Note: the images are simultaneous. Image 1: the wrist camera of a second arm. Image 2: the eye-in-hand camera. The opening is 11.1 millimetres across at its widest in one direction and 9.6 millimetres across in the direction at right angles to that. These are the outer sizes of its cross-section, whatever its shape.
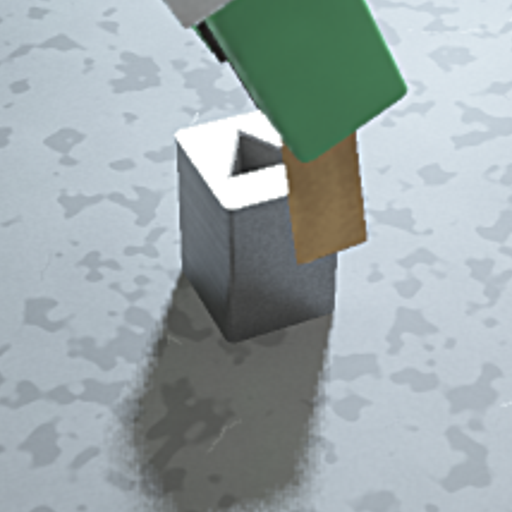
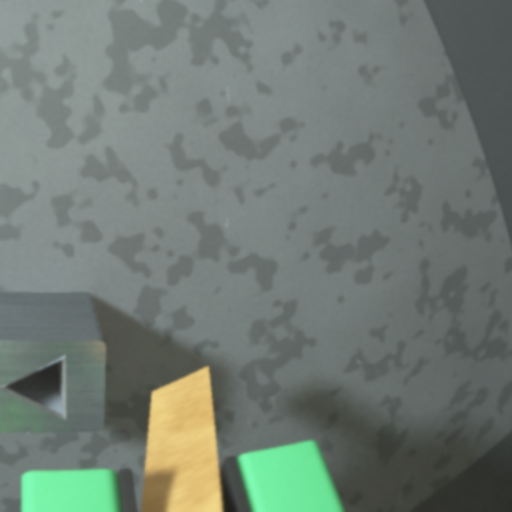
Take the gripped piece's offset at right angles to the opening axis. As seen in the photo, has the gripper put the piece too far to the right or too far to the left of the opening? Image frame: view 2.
It has put it too far to the right.

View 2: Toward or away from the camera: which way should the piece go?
Toward the camera

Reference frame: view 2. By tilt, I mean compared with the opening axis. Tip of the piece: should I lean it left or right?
Left.

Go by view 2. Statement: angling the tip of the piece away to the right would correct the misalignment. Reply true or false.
false
